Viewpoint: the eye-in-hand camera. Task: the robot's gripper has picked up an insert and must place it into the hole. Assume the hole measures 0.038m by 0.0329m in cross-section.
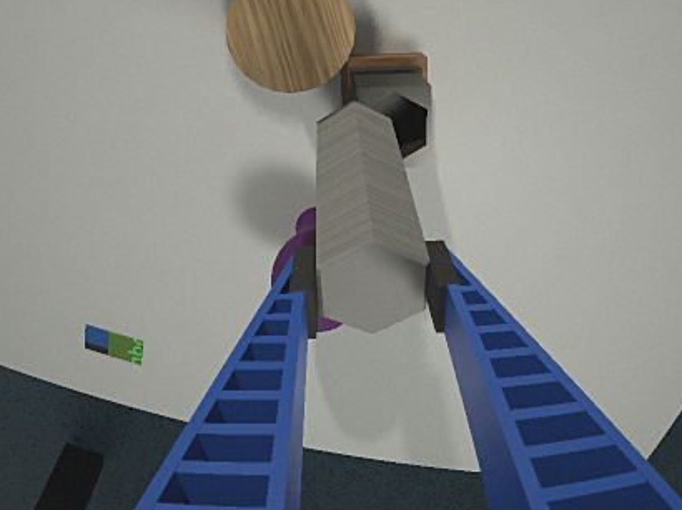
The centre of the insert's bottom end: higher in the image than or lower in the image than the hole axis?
Higher
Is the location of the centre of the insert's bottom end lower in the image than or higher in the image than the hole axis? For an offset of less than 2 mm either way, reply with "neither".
Higher
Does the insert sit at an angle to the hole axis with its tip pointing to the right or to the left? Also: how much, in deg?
Left, 1°
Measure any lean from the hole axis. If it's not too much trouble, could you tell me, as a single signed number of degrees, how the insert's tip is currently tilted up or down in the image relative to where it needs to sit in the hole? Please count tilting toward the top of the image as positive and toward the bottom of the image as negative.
+10°
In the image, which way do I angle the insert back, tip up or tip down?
Tip down
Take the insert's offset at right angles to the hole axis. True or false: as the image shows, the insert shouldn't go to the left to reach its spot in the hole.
True
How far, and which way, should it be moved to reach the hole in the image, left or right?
22.5 mm right
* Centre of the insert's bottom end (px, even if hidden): (354, 138)
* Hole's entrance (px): (395, 128)
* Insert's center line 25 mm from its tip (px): (357, 165)
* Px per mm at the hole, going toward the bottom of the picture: 1.9
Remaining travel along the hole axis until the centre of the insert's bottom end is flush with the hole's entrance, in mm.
Hard to tell at this size: roughly 31 to 61 mm. A closer look would settle it.
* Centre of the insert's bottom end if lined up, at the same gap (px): (405, 152)
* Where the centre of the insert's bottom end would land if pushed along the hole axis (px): (351, 115)
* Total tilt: 10°
